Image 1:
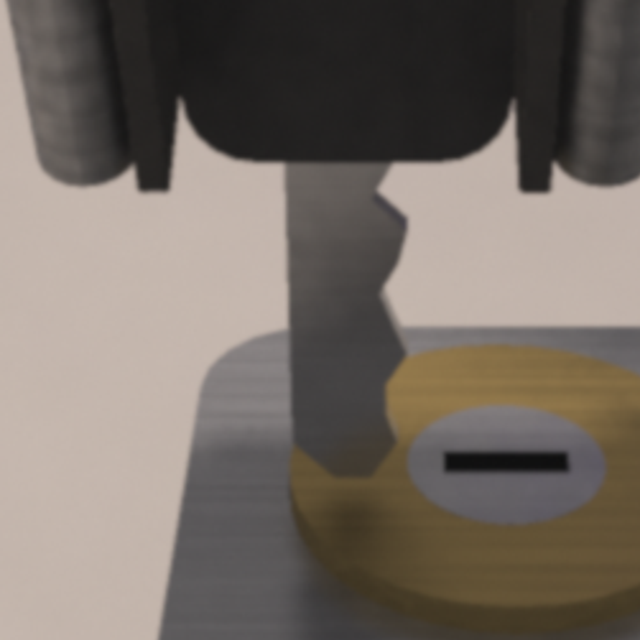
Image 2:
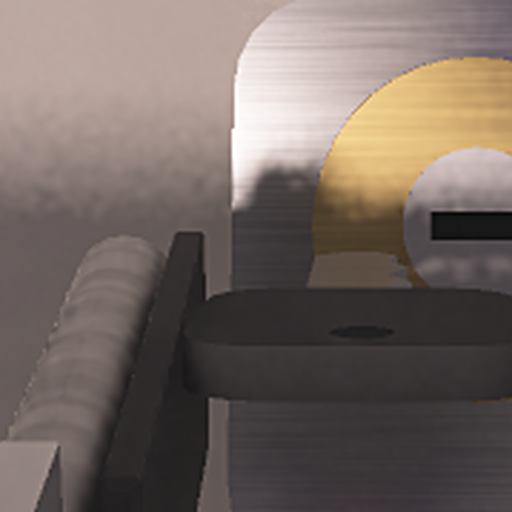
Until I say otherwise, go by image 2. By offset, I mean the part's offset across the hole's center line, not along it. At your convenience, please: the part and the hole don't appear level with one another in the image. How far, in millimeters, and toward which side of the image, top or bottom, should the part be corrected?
Toward the top, 3.2 mm

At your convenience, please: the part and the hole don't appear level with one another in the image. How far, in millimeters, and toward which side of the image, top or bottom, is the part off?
Toward the bottom, 3.2 mm

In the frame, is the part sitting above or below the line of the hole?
Below

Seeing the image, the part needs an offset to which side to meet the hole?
The right

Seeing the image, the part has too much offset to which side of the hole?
The left

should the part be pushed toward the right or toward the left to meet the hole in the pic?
toward the right
